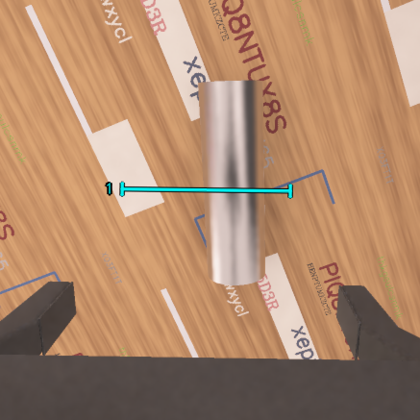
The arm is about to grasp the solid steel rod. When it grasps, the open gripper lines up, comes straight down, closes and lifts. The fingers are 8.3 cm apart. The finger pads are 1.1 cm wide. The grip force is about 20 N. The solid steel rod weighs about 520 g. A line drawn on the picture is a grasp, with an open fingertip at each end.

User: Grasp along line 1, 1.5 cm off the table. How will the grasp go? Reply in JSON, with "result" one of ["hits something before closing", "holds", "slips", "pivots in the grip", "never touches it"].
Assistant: {"result": "holds"}
